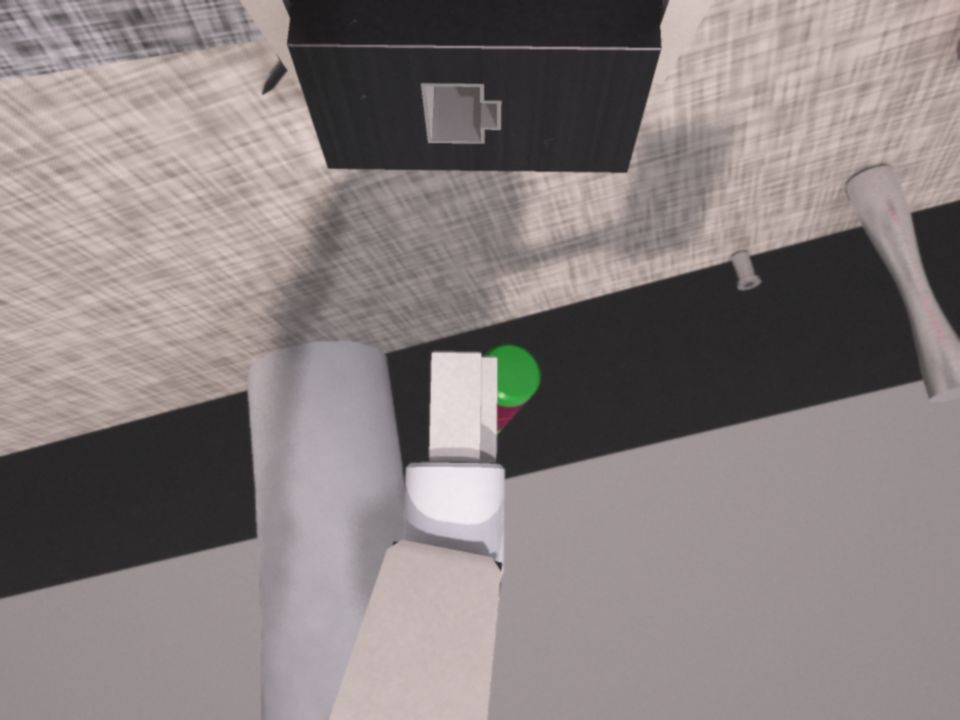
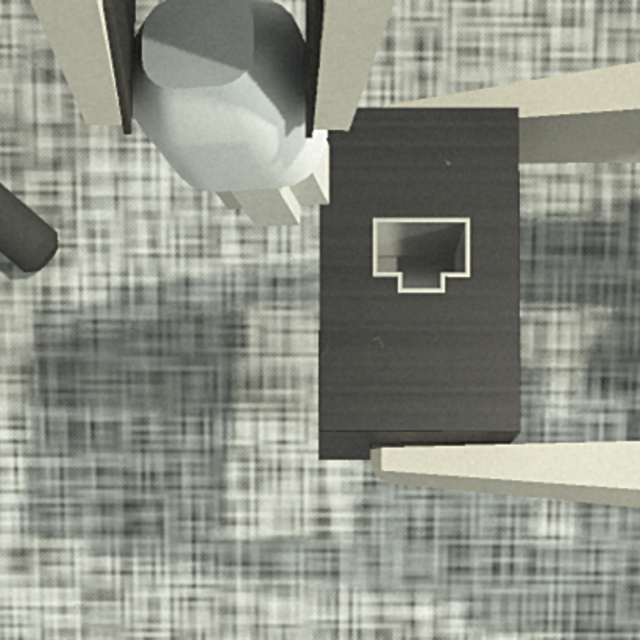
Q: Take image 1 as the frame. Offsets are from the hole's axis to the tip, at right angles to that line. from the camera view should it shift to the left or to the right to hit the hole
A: to the left
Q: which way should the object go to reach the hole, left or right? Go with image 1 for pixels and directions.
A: left
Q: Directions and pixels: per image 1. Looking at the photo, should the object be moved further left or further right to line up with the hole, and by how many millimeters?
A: Further left, 1.7 mm
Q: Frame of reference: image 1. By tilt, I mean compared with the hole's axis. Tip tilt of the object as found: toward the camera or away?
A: As found, the tip is tilted 10° toward the camera.
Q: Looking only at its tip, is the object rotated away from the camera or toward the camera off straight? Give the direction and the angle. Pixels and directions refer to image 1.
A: Toward the camera, 10°
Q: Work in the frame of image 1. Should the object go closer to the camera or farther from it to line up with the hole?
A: Closer
